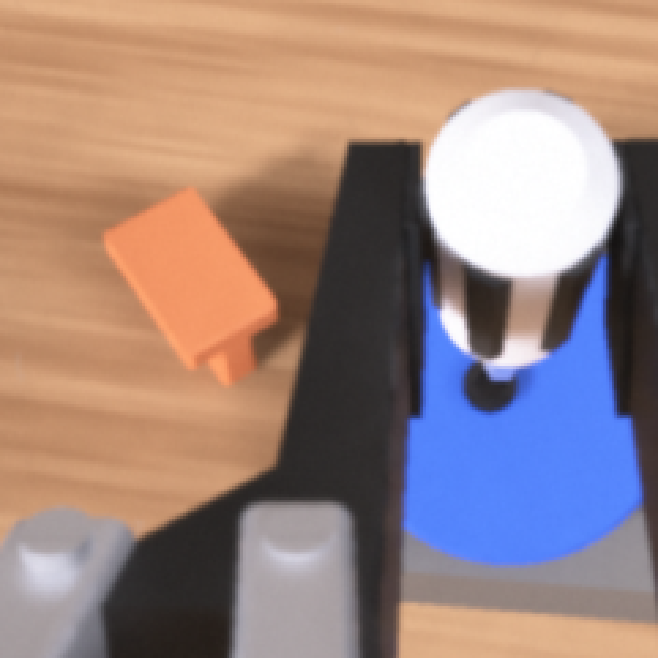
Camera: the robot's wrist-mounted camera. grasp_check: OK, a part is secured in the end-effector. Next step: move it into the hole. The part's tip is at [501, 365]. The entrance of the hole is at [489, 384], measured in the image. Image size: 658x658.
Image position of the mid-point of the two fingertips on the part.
[515, 233]
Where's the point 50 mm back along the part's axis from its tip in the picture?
[508, 300]
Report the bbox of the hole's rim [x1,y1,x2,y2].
[474, 369, 505, 398]
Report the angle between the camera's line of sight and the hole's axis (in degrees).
7°
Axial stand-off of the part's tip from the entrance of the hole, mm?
Can't tell exactly when looking along the axis: roughly 9 to 36 mm. A side view would settle it.
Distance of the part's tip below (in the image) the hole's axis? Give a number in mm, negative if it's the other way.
0.0
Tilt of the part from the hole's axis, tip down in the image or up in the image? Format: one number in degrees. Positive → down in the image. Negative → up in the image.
+1
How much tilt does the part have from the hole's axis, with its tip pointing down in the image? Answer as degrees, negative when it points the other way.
+1
